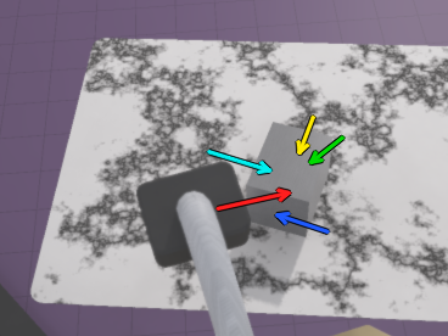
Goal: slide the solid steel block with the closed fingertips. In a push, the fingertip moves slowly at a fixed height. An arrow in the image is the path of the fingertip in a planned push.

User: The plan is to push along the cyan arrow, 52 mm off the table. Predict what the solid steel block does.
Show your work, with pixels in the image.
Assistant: The push goes from (209, 151) to (269, 170).
In the image, it goes mostly right.
The center of mass is at (289, 179). Projected to the push's height, it's at (290, 163).
The push's line passes below the center of mass.
Pushing right, below the center of mass, turns it counterclockwise.
Answer: It slides, and turns counterclockwise by about 30° (seen from above).
